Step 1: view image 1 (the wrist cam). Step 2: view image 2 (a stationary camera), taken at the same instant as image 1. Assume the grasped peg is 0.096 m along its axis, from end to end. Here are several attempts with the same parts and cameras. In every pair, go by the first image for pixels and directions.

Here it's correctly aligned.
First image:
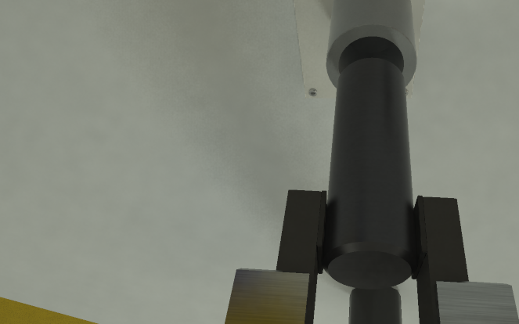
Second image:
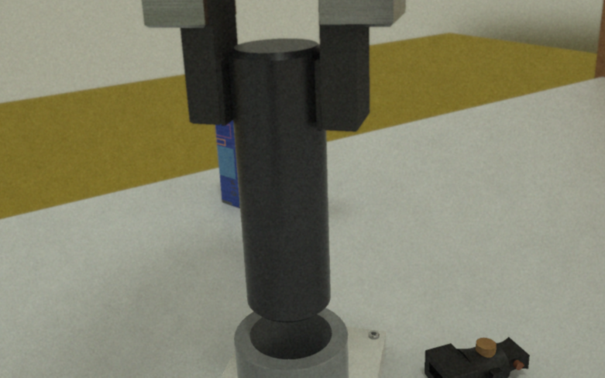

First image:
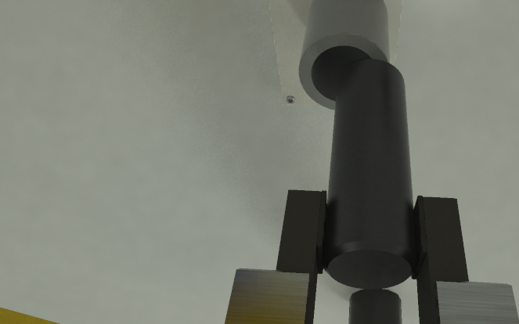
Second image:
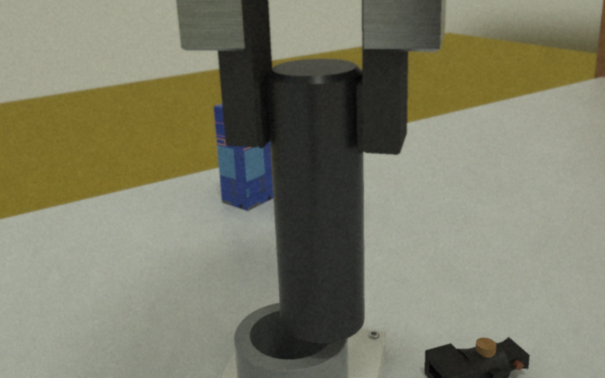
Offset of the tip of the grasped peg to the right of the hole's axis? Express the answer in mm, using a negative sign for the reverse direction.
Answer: 12.6

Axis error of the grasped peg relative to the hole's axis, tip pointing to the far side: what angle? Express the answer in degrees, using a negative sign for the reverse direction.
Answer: 0

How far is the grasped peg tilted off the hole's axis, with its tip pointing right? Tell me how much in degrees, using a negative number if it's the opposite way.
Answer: 0

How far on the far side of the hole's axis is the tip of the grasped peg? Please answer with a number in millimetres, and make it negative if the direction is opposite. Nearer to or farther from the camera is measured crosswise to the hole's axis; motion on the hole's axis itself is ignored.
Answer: 0.3

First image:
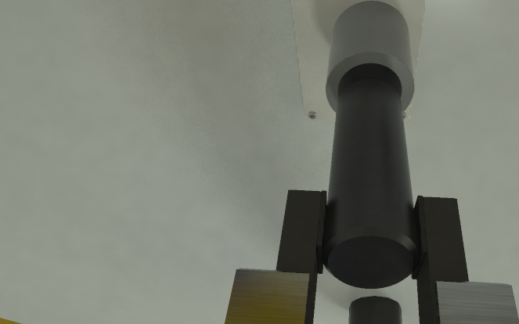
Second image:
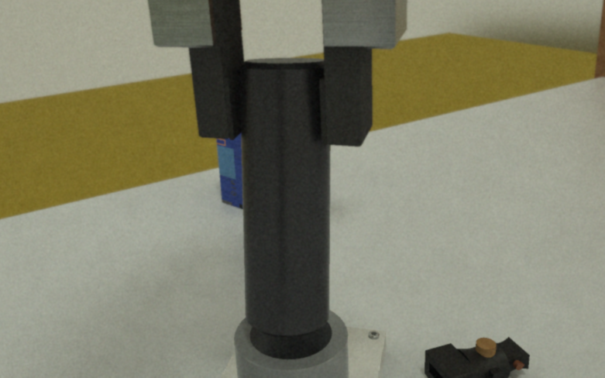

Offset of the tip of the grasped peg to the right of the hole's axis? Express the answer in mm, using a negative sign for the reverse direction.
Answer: -0.3

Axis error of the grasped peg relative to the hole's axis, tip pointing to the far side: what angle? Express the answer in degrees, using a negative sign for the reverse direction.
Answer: 7

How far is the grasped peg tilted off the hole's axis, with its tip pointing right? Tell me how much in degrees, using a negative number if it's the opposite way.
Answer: 0

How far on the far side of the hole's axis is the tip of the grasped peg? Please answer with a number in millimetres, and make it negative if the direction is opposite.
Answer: 3.0
